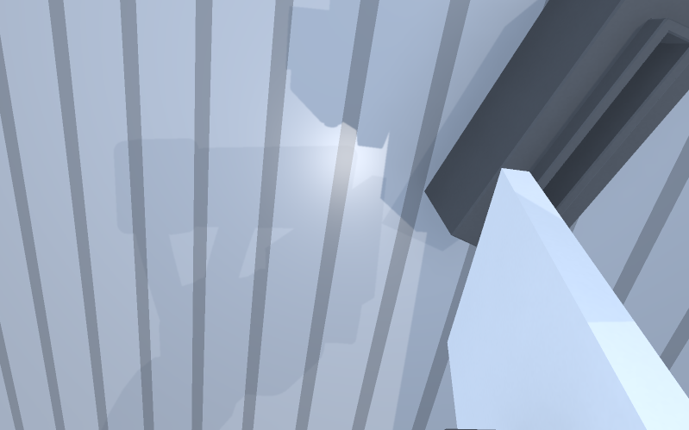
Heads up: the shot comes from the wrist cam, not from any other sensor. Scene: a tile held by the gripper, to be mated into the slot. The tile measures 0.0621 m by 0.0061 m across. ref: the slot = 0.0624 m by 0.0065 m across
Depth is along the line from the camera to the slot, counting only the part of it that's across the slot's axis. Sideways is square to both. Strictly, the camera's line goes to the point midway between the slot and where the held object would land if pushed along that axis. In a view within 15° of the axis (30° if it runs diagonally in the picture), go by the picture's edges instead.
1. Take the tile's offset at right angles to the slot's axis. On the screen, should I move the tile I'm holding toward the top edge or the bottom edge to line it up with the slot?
top

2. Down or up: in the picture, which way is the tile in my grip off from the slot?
down

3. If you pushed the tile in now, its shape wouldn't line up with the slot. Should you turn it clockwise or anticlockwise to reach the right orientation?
Turn it clockwise.

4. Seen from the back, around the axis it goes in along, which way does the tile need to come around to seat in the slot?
Clockwise

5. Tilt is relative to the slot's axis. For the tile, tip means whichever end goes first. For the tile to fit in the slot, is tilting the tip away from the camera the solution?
No

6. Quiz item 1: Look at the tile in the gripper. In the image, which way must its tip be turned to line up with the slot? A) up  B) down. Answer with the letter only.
B

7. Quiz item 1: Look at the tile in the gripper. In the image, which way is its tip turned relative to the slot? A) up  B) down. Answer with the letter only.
A

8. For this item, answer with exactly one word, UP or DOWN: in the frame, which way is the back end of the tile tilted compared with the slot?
DOWN
